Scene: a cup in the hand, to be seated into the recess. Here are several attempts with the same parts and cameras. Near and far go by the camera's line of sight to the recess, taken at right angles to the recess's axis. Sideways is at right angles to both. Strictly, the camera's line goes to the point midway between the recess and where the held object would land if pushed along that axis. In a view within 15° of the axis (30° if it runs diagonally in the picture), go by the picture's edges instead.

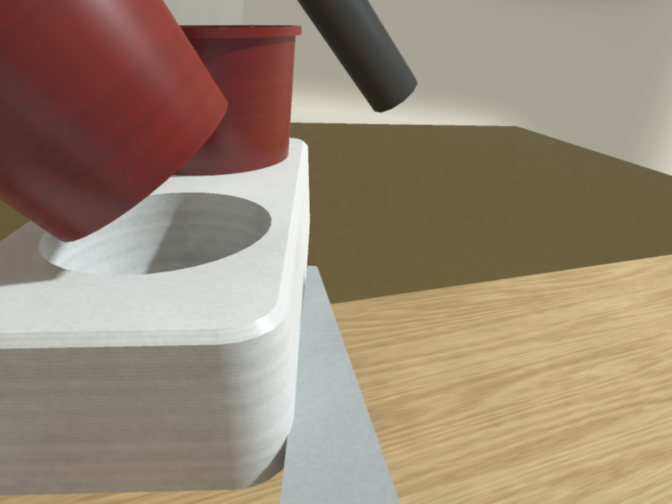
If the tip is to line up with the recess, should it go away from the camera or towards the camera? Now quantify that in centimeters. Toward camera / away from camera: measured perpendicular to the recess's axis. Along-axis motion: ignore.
Away, 0.27 cm
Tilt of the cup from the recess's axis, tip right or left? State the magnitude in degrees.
Right, 34°
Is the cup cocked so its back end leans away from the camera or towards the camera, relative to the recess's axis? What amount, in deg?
Towards, 1°
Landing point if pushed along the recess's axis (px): (154, 232)
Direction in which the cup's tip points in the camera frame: [0.52, 0.67, 0.53]
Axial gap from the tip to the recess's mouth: 1.19 cm

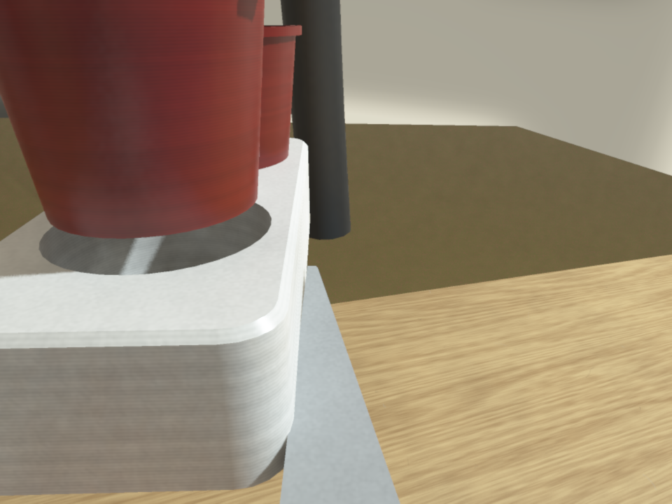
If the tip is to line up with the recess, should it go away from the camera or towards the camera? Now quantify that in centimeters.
0.00 cm
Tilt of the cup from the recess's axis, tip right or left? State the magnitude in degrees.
0°
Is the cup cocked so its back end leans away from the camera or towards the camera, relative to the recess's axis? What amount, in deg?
0°
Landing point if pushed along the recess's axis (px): (162, 225)
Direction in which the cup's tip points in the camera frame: [0.00, 0.91, 0.41]
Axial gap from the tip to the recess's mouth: 0.48 cm

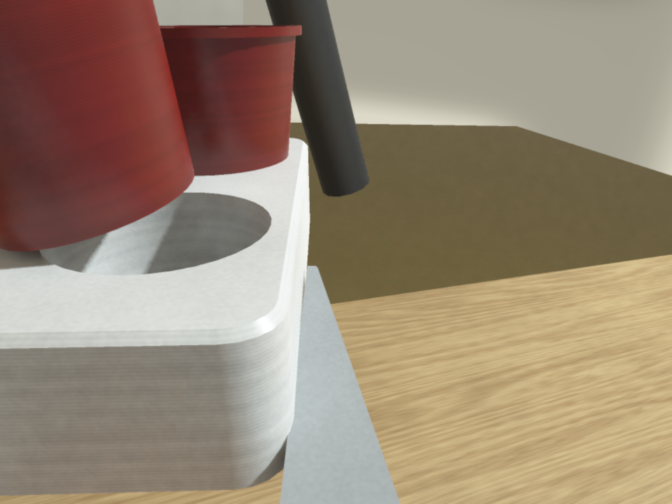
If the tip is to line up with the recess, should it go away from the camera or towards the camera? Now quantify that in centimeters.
Towards, 0.54 cm
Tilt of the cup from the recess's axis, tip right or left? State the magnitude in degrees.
Right, 12°
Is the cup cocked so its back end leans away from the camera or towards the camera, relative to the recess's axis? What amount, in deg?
0°
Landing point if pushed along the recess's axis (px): (103, 223)
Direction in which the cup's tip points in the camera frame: [0.19, 0.86, 0.48]
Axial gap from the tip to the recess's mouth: 0.43 cm

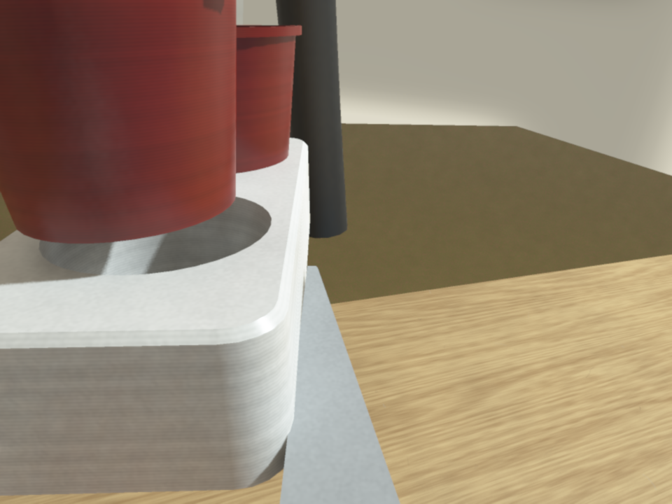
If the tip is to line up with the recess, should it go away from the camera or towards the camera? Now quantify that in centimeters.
Away, 0.17 cm
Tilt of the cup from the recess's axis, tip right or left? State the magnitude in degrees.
Right, 1°
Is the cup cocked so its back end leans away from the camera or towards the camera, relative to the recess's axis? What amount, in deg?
0°
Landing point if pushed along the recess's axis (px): (137, 232)
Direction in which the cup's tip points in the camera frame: [0.02, 0.91, 0.41]
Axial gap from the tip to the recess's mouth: 0.54 cm

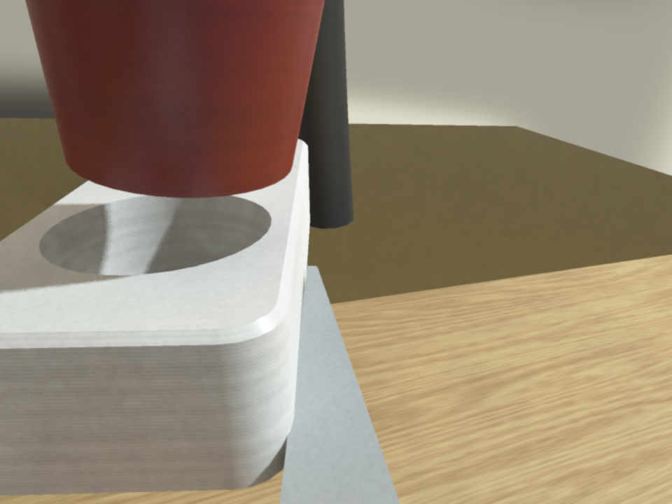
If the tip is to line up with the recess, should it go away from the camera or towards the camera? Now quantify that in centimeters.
Away, 0.56 cm
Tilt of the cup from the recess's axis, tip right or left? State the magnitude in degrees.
Left, 6°
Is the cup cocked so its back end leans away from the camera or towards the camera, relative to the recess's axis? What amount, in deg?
Towards, 6°
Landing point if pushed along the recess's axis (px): (195, 233)
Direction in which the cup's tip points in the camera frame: [-0.12, 0.87, 0.47]
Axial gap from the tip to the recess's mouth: 1.36 cm

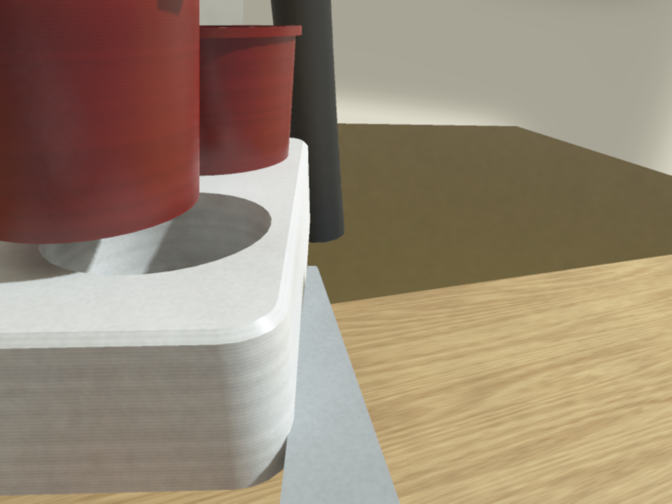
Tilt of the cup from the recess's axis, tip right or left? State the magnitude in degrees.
0°
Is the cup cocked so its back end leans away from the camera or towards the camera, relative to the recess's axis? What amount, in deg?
Towards, 1°
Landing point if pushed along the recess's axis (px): (99, 233)
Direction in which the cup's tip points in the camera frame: [-0.01, 0.91, 0.42]
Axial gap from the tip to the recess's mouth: 0.58 cm
